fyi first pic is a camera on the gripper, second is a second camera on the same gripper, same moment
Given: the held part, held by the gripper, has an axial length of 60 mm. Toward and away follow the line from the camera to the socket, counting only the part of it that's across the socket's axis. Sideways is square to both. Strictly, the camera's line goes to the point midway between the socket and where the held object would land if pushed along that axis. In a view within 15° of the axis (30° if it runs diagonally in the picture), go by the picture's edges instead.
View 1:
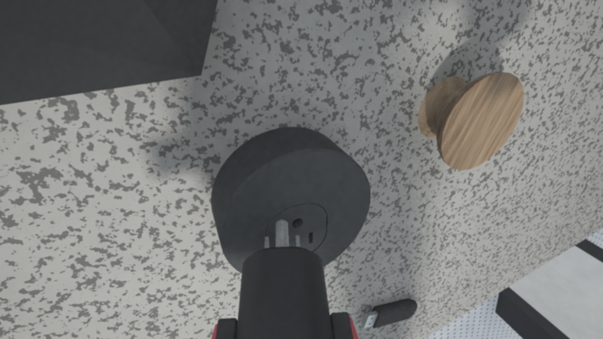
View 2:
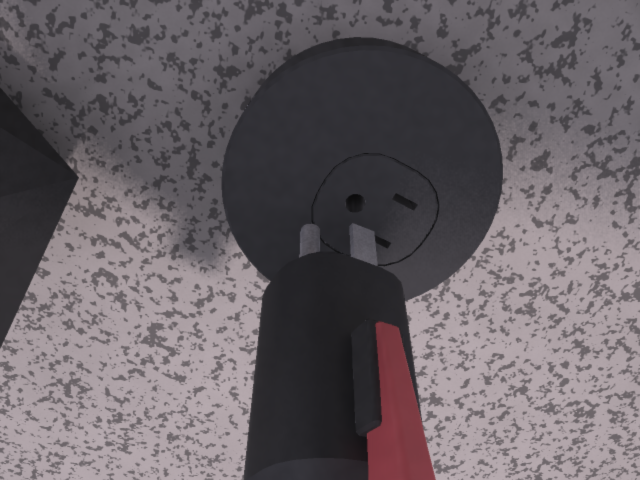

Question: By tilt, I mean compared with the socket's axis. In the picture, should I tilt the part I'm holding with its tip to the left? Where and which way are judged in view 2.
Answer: Yes
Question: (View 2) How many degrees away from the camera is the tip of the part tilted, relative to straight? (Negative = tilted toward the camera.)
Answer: -20°
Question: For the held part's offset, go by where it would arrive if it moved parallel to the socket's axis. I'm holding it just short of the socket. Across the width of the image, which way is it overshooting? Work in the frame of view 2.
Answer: To the left.
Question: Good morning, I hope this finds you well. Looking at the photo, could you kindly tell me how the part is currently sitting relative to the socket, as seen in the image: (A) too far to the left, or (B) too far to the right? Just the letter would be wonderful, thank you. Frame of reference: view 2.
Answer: A
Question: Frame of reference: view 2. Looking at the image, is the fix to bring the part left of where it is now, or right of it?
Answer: The fix is to bring it right.
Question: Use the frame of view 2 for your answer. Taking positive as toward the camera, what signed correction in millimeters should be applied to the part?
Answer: +2.0 mm
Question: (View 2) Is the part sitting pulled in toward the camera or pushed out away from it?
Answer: Pushed out away from the camera, 2.0 mm.
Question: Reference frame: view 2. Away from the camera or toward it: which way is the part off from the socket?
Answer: away
